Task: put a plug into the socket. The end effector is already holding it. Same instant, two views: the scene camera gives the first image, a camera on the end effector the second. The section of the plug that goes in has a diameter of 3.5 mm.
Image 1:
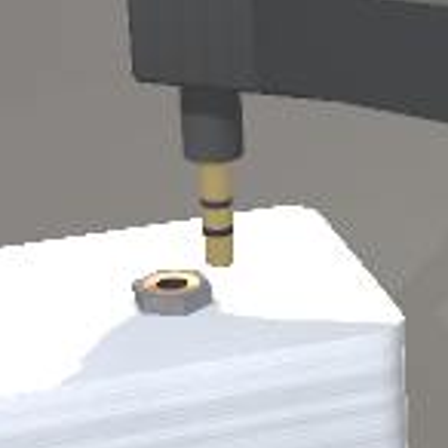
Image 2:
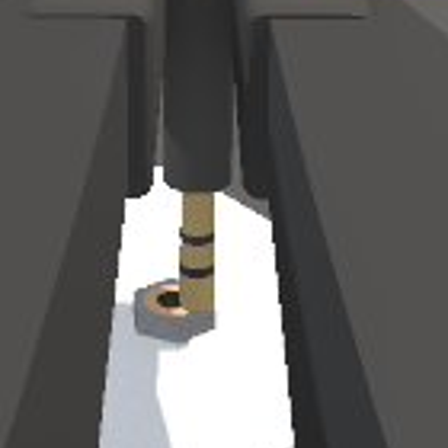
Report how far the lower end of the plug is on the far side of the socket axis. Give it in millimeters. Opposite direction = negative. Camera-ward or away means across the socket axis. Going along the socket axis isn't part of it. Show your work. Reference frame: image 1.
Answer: Image 1: tip at [220, 264], socket at [172, 283]
Image 2: tip at [196, 308], socket at [173, 299]
Let g be the gap along the axis, d the offset away from image 1's camera, and s the offset to the right in image 1
s ≈ 5.6 mm
In image 1 it looks 1.9 mm out along the axis: 0.91 g + 0.4 d = 1.9
In image 2 it looks 2.4 mm across the axis (right is positive): 0.93 d + 0.37 s = 2.4
Solving: g = 1.9 mm, d = 0.4 mm
So: 0.4

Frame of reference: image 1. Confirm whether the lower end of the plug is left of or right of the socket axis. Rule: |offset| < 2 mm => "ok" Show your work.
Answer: Tip at [220, 264], socket at [172, 283]
Gap along the axis ≈ 2.0 mm
Pushed straight in, it lands at [221, 279]
Its miss has a component of 49.0 px right
Scale that way ≈ 8.71 px/mm
Offset = 49.0 / 8.71 = 5.6 mm
So: right

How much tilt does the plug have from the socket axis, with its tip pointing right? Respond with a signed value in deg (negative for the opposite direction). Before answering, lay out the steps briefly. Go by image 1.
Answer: Tip at [220, 264]
20 mm back along its center line: [210, 104]
If it were straight, that would be at [210, 104]
The difference has a component of 0.0 px left
At about 8.91 px/mm, that's 0.0 / 8.91 = 0.0 mm
Its back end leans asin(0.0 / 20) = 0° that way
So: 0
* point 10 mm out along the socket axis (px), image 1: [167, 204]
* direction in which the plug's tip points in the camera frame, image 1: [-0.02, 0.91, 0.42]
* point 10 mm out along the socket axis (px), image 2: [173, 211]
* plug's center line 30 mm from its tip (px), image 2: [198, 24]
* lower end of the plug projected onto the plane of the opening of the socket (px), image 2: [196, 326]
